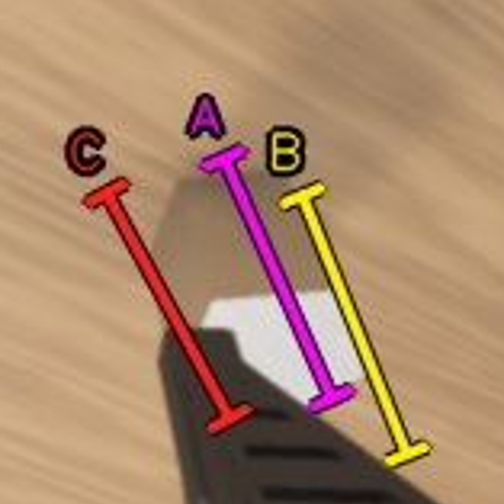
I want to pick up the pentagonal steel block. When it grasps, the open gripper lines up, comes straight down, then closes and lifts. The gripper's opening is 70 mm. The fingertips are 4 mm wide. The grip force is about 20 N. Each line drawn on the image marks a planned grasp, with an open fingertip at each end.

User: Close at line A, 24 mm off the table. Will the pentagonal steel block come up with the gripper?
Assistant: Yes.
